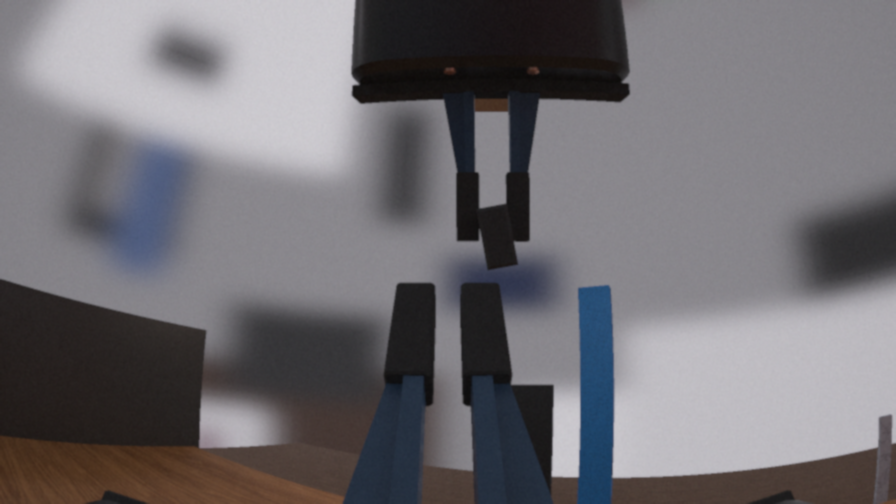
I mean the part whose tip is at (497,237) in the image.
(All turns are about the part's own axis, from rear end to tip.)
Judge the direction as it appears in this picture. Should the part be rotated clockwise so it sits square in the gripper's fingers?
Yes
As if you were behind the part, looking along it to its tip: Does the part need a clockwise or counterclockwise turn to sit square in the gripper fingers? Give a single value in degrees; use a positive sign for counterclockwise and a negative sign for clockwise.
10.6
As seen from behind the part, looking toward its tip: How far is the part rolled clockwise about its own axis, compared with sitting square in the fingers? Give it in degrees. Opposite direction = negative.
10.6
